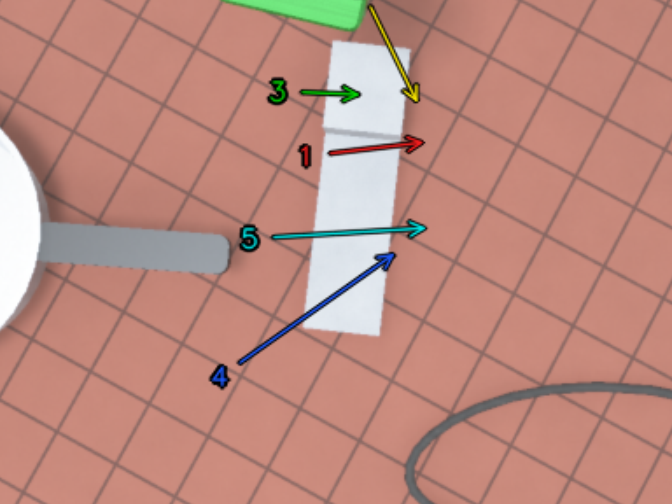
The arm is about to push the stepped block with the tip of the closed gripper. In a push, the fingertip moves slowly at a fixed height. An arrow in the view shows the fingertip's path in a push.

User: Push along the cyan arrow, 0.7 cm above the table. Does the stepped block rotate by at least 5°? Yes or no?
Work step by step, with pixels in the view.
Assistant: The push goes from [273, 237] to [423, 228].
In the view, it goes mostly right.
The center of mass is at [361, 150].
The push's line passes below the center of mass.
Pushing right, below the center of mass, turns it counterclockwise.
Answer: Yes
